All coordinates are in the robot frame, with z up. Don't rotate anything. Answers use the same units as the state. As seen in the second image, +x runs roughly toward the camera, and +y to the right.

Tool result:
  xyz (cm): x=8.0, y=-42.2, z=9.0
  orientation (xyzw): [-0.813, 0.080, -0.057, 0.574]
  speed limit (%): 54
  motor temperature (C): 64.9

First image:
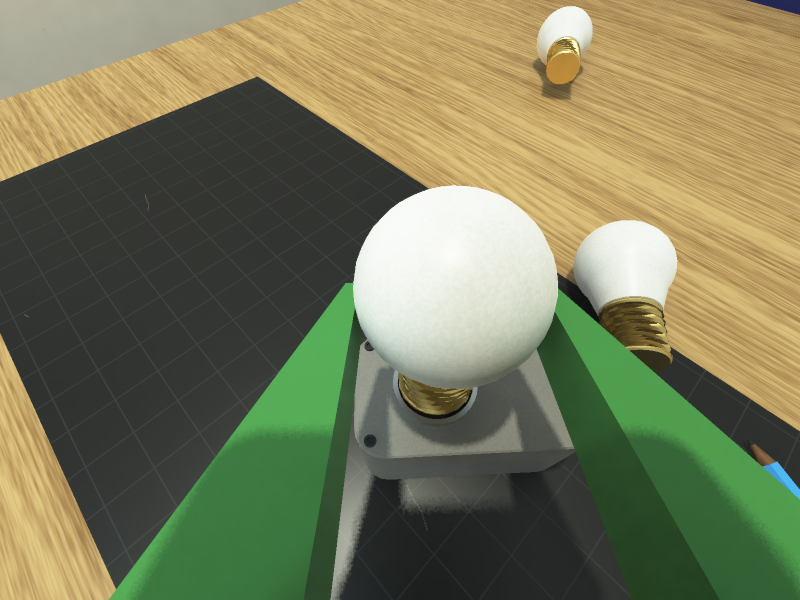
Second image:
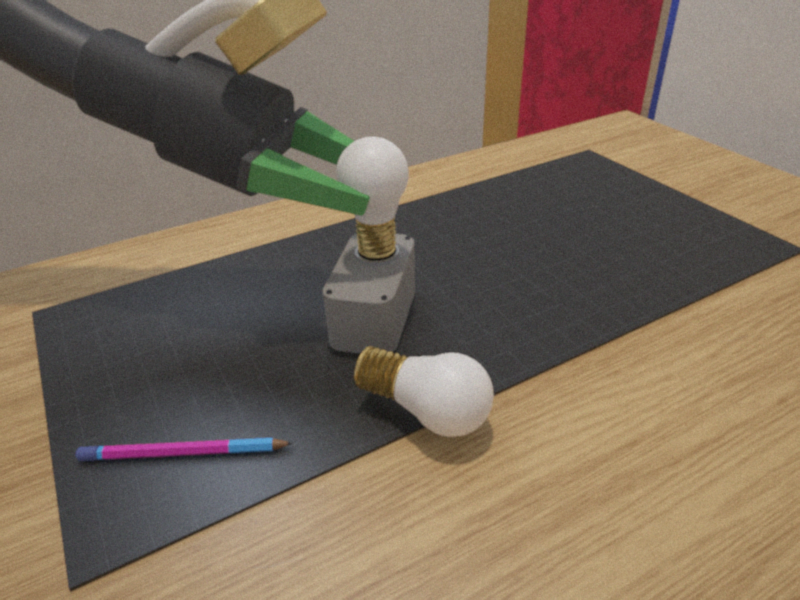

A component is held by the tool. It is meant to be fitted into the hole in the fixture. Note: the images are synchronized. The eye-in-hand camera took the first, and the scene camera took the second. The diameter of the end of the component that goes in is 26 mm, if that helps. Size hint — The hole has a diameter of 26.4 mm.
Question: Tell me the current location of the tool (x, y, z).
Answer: x=8.0, y=-42.2, z=9.0
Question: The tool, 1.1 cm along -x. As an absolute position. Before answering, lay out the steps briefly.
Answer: Now at x=8.0, y=-42.2, z=9.0
Move by x=-1.1, y=0.0, z=0.0
x: 8.0 - 1.1 = 6.9
y: -42.2 + 0.0 = -42.2
z: 9.0 + 0.0 = 9.0
So: x=6.9, y=-42.2, z=9.0
